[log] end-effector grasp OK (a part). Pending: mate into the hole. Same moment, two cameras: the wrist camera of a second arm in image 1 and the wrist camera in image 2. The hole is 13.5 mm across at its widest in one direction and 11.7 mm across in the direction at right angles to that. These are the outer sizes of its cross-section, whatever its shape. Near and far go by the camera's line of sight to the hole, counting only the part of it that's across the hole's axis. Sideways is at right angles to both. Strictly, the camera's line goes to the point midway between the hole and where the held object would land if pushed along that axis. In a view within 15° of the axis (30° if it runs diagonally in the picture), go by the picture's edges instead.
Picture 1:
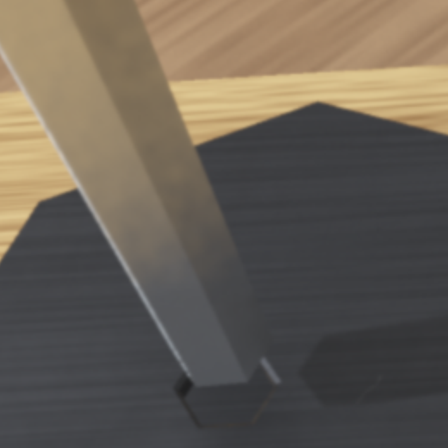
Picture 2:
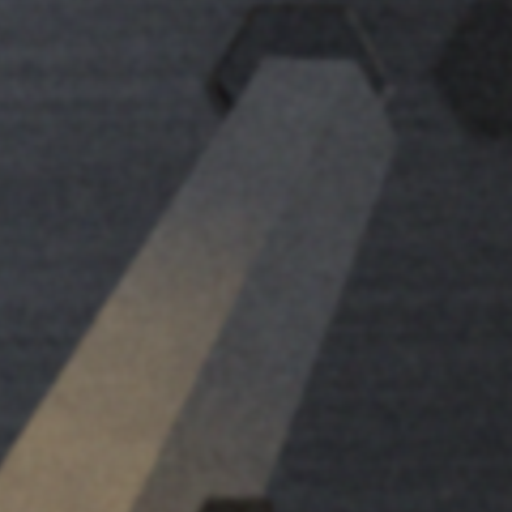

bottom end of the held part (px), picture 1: [223, 347]
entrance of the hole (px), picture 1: [226, 384]
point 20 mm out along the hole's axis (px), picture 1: [198, 305]
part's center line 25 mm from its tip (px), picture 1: [166, 230]
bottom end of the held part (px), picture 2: [309, 135]
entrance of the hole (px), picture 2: [300, 88]
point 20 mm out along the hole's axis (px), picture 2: [277, 167]
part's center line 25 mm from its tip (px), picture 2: [249, 253]
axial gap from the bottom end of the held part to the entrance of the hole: 10.9 mm
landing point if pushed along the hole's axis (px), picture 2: [319, 94]
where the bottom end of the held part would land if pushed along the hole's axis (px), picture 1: [237, 387]
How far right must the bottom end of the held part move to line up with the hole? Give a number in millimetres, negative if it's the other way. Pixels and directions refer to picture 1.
-1.3
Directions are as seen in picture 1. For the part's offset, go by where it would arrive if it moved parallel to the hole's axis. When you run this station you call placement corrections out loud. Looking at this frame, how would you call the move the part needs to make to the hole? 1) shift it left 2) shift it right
1
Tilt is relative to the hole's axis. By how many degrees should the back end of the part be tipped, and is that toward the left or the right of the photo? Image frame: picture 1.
4.2°, toward the right.
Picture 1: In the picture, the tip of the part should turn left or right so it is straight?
left
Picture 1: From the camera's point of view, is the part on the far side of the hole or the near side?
The near side
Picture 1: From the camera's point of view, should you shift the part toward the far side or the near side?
The far side
